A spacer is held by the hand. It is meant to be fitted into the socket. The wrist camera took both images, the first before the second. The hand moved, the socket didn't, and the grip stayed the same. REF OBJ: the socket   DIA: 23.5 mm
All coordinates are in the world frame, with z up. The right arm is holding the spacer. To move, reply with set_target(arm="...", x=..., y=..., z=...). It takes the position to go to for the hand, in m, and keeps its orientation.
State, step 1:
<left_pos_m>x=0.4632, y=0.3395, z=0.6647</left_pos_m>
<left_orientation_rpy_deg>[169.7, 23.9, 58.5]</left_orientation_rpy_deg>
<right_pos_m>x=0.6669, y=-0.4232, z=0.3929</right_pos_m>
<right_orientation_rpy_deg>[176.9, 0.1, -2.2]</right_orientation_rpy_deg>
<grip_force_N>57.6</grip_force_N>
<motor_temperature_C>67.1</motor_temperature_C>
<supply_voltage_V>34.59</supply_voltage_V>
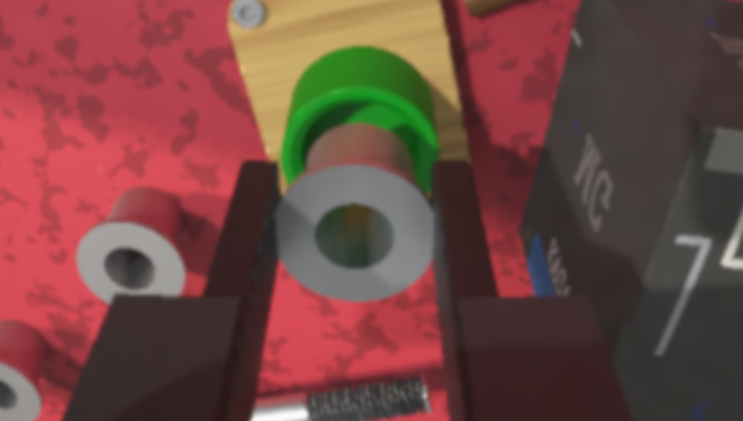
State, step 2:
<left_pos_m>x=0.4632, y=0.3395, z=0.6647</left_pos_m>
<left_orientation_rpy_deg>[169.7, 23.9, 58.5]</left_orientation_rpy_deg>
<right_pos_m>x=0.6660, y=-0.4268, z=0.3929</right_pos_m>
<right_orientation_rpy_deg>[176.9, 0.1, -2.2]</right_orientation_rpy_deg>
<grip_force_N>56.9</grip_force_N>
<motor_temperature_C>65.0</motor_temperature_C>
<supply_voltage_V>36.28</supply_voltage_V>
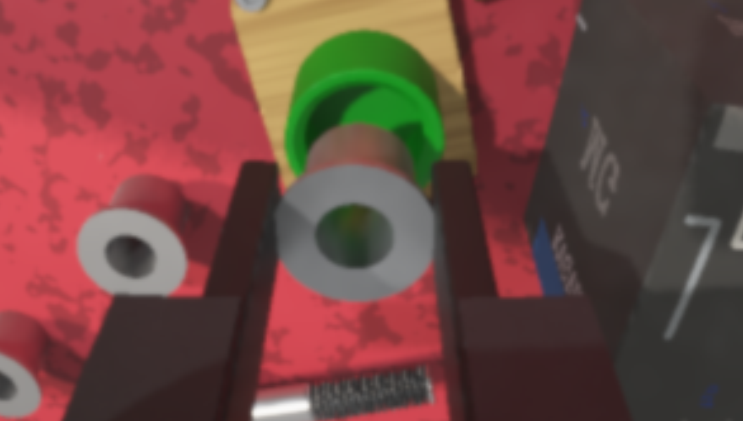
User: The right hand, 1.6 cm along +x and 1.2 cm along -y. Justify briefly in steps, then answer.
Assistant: Now at x=0.6660, y=-0.4268, z=0.3929
Move by x=0.0160, y=-0.0120, z=0.0000
x: 0.6660 + 0.0160 = 0.6820
y: -0.4268 - 0.0120 = -0.4388
z: 0.3929 + 0.0000 = 0.3929
So: set_target(arm="right", x=0.6820, y=-0.4388, z=0.3929)
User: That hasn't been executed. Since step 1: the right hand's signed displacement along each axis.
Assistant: x=-0.0009, y=-0.0036, z=0.0000
